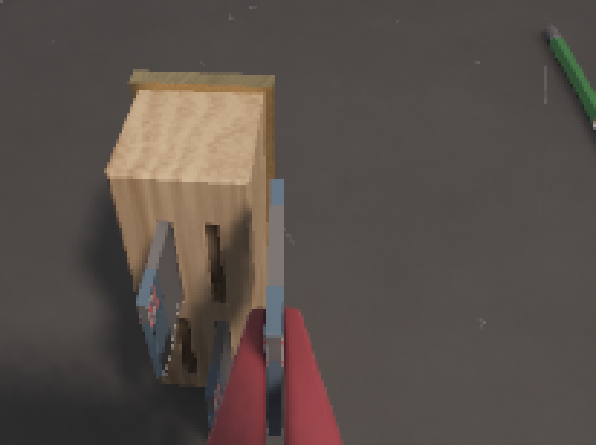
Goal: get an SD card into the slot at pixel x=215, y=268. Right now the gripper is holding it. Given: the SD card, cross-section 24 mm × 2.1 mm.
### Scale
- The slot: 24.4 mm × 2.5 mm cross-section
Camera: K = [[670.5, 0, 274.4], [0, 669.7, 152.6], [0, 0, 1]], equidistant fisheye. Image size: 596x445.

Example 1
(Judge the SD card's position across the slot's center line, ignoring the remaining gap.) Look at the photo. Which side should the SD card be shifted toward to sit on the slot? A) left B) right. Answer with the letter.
A
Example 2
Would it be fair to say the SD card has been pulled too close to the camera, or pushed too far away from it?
pulled
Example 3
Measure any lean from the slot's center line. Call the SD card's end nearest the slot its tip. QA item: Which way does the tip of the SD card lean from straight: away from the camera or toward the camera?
The tip leans 6° away from the camera.
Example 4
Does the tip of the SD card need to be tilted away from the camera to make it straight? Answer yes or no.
no
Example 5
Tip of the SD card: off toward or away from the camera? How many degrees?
Away, 6°
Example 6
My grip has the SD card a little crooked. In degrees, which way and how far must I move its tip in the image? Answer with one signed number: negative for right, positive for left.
-3°
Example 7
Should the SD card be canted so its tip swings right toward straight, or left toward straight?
Right
